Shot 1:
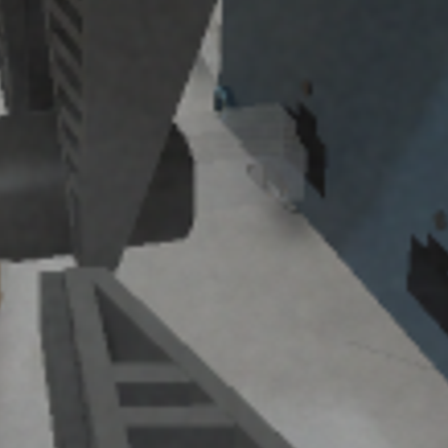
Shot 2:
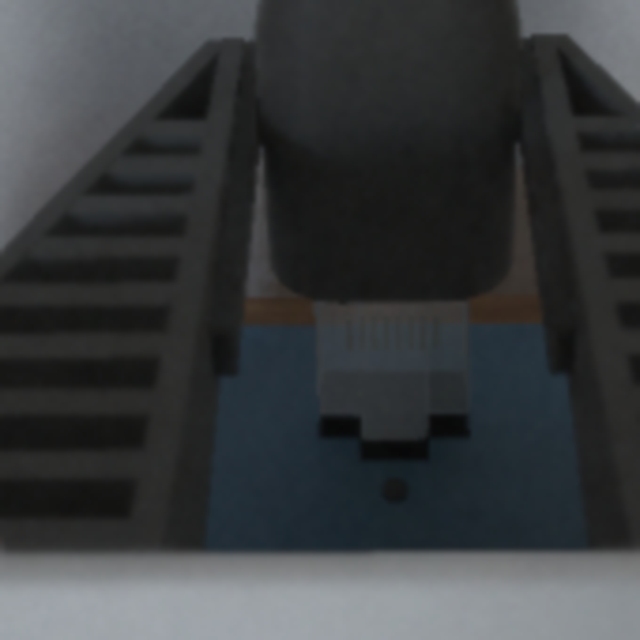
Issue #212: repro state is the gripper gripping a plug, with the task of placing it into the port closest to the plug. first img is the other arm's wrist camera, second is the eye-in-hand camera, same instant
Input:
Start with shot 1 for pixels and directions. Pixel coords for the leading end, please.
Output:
(287, 152)

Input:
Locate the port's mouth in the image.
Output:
(304, 150)

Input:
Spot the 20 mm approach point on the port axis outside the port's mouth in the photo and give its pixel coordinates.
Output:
(148, 170)

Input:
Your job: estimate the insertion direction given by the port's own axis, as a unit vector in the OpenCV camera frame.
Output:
[0.98, -0.11, 0.16]

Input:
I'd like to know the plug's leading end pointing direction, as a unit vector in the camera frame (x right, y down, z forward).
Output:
[0.98, -0.11, 0.16]

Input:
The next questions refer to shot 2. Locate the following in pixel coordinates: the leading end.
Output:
(393, 384)

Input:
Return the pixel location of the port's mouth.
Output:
(393, 404)

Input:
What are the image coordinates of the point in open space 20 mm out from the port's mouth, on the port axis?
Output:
(390, 211)

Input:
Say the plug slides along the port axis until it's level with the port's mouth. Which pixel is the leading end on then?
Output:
(393, 405)

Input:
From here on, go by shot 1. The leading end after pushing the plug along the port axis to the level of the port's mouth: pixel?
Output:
(304, 149)

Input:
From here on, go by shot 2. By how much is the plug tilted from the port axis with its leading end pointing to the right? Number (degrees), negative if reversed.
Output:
0
